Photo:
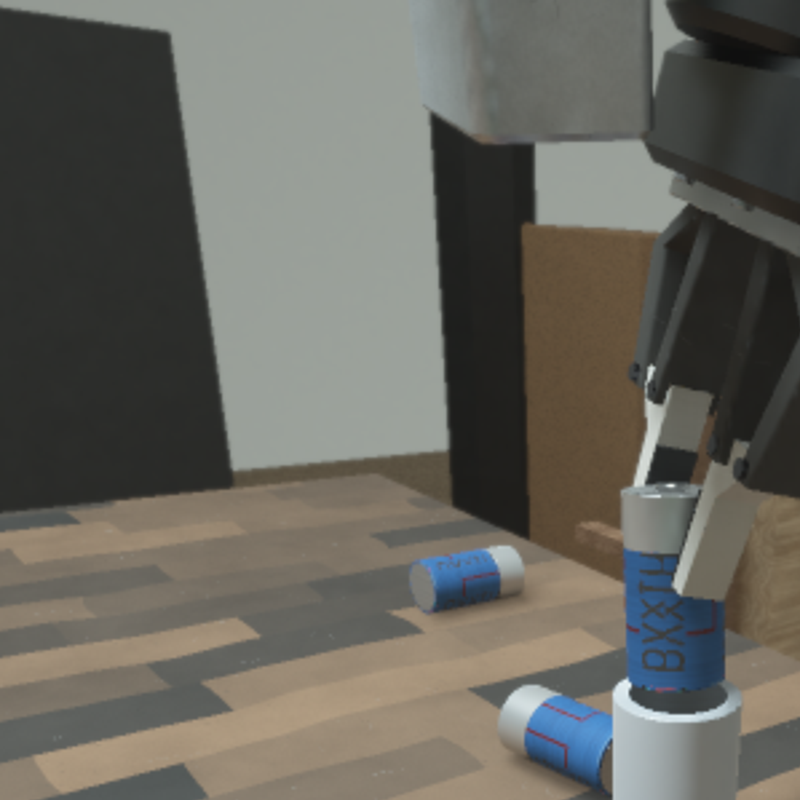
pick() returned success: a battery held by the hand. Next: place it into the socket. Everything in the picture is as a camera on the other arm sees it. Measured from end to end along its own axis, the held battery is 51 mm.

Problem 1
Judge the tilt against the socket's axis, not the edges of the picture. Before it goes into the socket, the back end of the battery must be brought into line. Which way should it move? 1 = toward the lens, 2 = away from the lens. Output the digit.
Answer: 1
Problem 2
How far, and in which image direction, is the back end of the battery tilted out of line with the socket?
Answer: 3° to the left
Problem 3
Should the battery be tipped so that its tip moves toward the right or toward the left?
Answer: Its tip should move toward the left.
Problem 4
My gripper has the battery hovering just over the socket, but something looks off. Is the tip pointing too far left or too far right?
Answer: Too far right.
